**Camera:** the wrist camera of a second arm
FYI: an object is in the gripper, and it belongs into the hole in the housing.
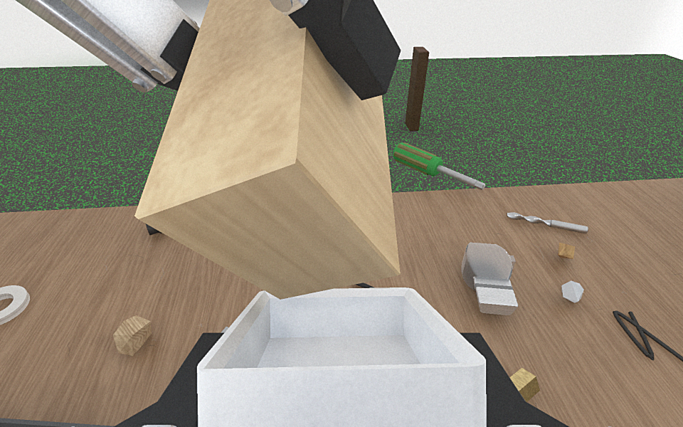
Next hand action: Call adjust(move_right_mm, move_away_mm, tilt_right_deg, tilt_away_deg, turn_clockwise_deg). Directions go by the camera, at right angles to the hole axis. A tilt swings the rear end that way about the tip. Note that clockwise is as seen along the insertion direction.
adjust(12.5, 7.0, -2, -34, -28)
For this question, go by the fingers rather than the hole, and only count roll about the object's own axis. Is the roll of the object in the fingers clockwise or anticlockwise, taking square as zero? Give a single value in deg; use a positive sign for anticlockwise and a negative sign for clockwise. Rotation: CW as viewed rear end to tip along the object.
11
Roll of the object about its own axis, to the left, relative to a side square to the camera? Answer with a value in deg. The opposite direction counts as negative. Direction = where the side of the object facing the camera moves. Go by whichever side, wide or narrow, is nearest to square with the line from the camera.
36
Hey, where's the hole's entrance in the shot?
[339, 315]
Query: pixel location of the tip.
[285, 251]
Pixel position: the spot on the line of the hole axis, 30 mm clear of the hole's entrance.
[337, 194]
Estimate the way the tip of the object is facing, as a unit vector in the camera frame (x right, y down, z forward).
[0.01, 0.83, -0.55]
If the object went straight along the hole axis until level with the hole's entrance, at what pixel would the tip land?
[286, 326]
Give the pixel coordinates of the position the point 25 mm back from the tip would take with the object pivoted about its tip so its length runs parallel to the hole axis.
[284, 140]
